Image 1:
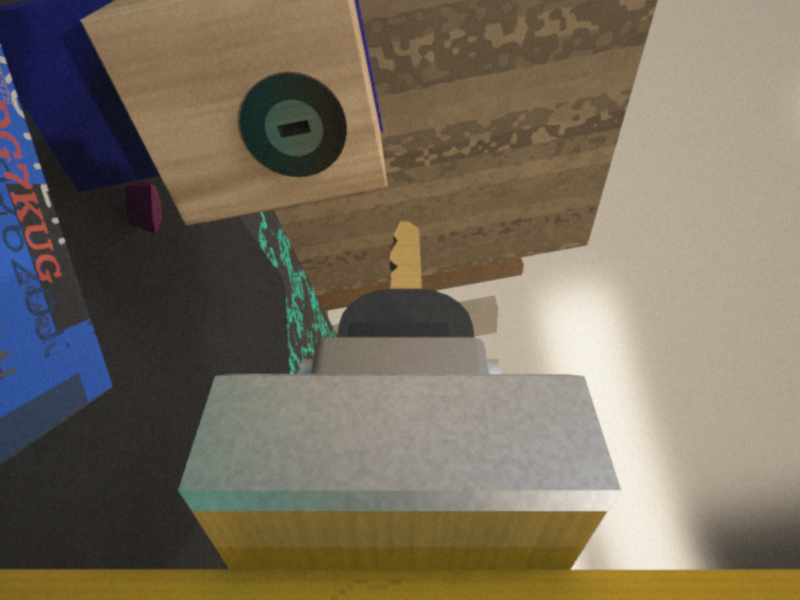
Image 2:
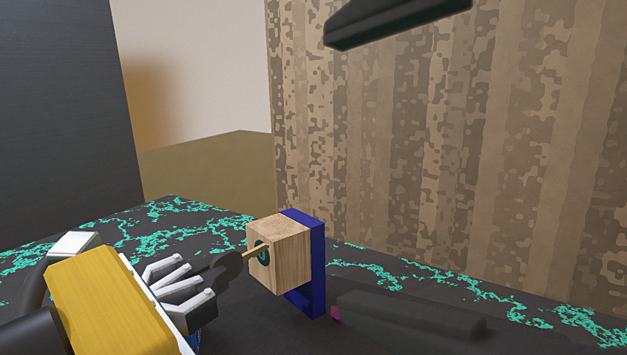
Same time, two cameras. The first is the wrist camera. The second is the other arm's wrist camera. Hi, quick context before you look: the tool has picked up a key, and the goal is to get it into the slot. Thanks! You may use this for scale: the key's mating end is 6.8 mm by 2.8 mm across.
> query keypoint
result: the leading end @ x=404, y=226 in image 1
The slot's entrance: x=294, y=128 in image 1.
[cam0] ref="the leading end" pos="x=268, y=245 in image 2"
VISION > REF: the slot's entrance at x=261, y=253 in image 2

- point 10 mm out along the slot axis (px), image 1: x=290, y=147
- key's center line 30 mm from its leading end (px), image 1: x=405, y=314
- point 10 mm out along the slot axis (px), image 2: x=251, y=257
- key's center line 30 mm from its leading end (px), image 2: x=234, y=262
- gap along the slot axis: 7.8 mm
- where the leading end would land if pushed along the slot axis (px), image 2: x=276, y=242
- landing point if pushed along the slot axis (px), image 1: x=401, y=209
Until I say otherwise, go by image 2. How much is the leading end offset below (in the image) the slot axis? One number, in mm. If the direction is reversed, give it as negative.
-3.9
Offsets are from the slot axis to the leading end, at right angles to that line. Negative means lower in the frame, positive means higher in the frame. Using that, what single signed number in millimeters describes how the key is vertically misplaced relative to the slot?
+3.9 mm
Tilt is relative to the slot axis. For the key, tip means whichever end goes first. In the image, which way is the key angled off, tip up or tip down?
Tip up
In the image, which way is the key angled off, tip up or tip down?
Tip up
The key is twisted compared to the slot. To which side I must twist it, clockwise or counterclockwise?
Counterclockwise
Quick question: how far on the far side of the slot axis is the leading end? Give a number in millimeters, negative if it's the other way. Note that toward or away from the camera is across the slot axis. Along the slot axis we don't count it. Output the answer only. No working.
-32.3
